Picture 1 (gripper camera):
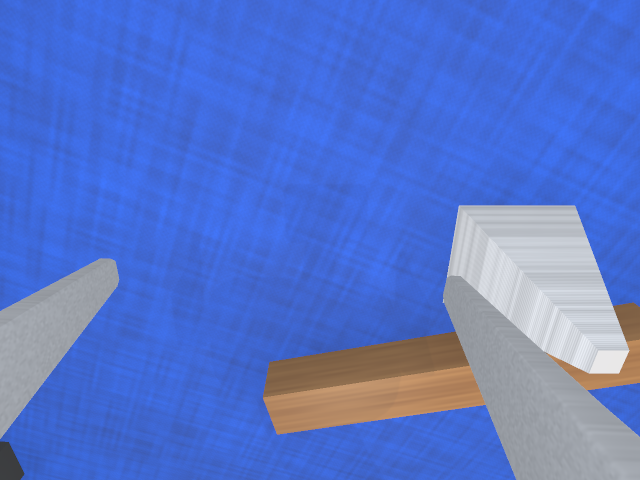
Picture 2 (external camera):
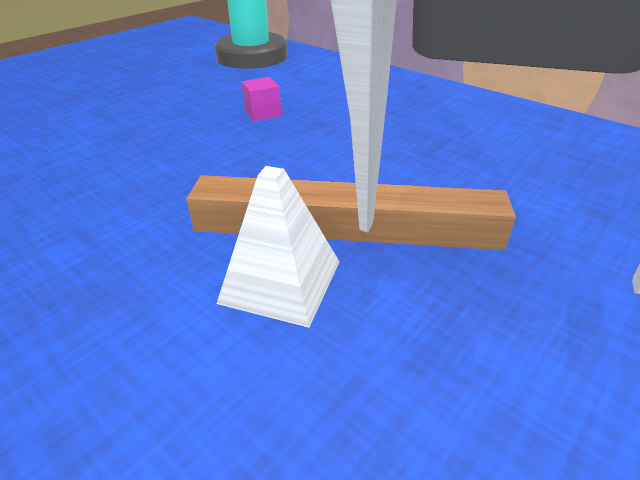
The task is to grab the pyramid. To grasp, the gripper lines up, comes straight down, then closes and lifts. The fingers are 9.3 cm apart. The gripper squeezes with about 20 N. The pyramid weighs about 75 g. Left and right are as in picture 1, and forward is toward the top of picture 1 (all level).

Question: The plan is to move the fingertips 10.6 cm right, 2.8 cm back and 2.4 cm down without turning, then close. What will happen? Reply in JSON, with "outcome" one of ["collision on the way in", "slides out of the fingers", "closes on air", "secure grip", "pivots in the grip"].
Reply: {"outcome": "secure grip"}
